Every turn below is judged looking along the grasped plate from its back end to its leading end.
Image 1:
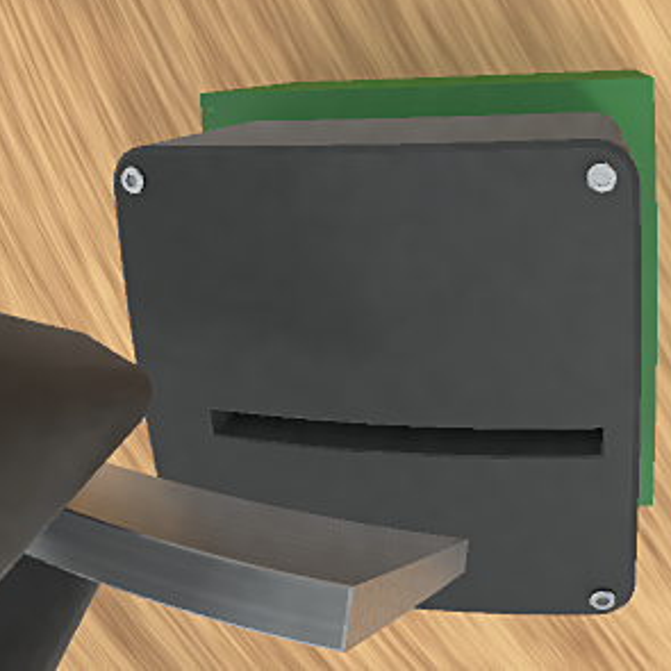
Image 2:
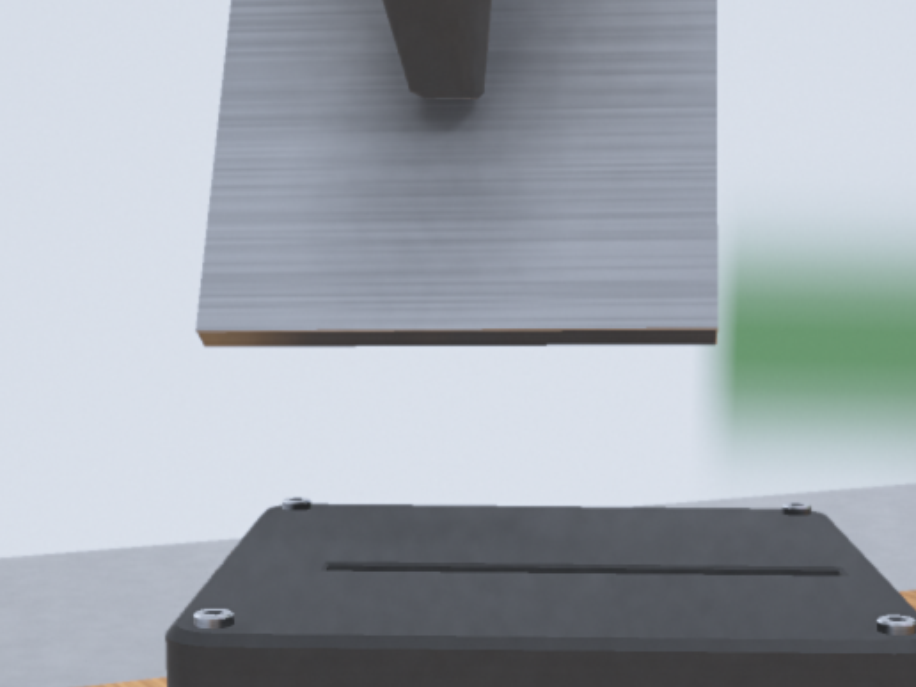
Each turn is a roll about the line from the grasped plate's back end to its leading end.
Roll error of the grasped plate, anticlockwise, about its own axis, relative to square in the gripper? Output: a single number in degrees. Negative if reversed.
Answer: 23.2
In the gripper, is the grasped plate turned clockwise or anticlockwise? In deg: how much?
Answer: 23.2° anticlockwise
